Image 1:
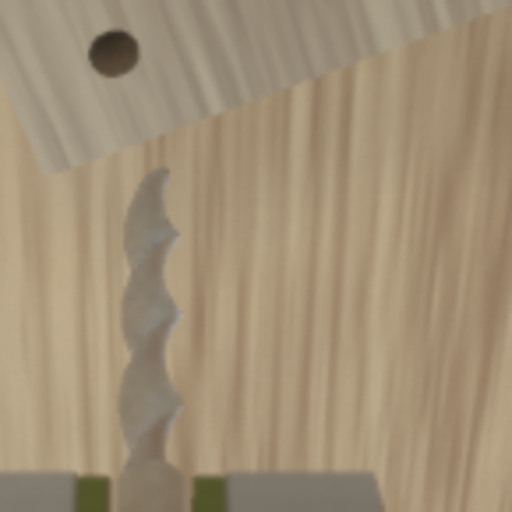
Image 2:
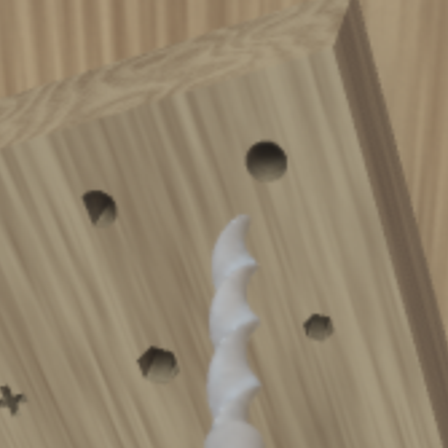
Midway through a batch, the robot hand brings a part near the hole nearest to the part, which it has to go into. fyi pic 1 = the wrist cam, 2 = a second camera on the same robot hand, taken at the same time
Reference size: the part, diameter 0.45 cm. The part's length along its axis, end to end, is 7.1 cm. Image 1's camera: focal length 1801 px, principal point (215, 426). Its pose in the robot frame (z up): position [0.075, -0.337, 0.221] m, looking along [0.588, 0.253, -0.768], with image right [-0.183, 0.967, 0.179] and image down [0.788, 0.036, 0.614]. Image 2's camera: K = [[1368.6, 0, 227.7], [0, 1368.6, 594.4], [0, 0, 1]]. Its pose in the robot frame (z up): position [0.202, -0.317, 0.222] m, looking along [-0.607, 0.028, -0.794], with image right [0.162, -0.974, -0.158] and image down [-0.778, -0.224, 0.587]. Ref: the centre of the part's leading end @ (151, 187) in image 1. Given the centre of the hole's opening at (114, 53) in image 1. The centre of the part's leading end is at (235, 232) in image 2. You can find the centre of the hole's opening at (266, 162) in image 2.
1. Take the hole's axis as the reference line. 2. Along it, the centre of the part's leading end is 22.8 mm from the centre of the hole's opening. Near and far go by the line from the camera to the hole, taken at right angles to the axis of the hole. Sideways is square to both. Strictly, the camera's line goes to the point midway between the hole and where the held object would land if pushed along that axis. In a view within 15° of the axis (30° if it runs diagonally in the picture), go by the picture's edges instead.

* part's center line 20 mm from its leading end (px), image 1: (151, 321)
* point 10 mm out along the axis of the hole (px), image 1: (129, 105)
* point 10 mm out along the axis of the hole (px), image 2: (253, 193)
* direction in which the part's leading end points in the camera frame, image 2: [0.01, -0.62, 0.78]
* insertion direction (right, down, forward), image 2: [0.16, -0.59, 0.79]
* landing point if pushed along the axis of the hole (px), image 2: (266, 155)
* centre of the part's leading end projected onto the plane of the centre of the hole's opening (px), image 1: (114, 60)
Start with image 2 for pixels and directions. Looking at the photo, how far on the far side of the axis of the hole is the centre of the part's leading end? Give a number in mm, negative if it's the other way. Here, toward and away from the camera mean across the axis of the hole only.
-0.6
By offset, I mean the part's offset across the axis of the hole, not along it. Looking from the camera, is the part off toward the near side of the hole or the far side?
Near side
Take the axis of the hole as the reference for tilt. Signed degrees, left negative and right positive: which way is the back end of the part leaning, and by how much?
+9°
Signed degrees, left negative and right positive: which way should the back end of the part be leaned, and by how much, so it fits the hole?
-9°
